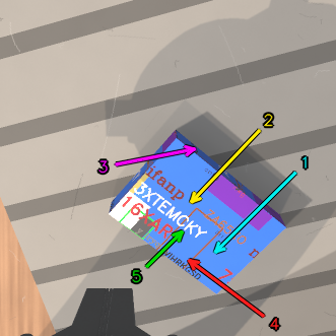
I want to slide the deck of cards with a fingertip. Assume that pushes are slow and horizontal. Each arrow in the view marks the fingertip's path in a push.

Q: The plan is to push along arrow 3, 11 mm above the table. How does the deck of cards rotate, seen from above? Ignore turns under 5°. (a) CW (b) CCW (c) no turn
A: a

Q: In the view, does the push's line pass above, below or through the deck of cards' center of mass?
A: Above it

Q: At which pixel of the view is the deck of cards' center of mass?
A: (196, 214)

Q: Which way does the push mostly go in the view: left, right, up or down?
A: right
